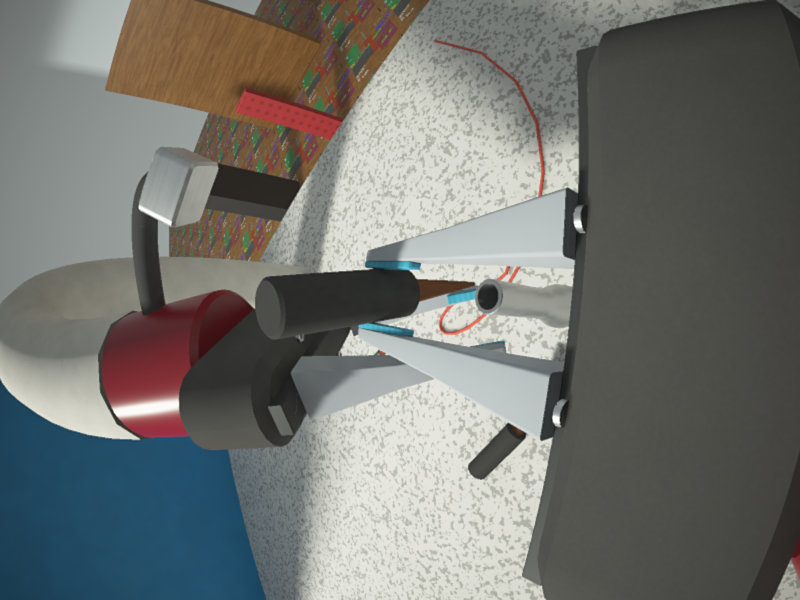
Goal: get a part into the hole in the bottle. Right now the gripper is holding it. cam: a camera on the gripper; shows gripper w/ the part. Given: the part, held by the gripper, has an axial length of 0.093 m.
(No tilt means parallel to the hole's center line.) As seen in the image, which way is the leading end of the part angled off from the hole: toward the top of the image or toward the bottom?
top
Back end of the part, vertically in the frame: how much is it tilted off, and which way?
9°, down
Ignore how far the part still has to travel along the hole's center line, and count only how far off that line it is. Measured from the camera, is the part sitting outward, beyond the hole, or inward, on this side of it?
Outward
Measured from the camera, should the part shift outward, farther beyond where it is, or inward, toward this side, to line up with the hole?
Inward
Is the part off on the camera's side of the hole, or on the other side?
the other side
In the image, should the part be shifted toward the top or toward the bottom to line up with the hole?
Toward the bottom
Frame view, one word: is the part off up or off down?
up
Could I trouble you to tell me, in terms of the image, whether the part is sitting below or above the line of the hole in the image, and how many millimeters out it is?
Above, 4.4 mm
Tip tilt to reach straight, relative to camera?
6° toward the camera.
